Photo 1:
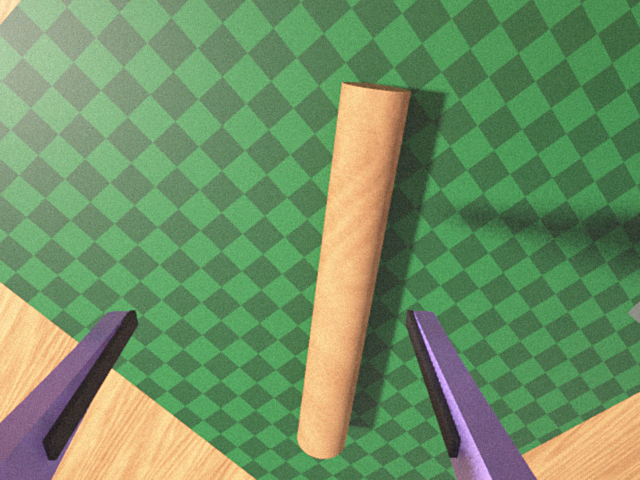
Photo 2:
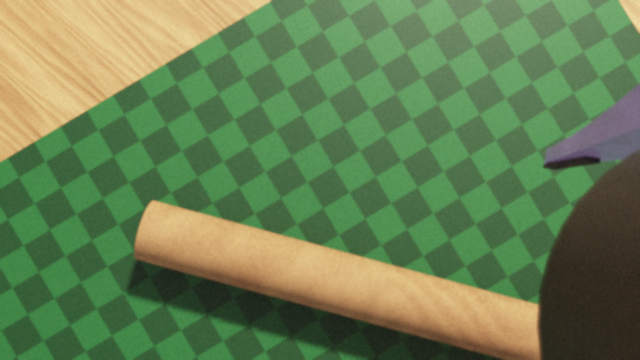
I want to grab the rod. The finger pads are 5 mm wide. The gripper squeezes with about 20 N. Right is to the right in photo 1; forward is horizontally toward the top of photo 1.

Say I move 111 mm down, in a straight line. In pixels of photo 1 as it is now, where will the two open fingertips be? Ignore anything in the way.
[218, 188] and [362, 189]

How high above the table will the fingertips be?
13 mm

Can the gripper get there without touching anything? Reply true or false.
false
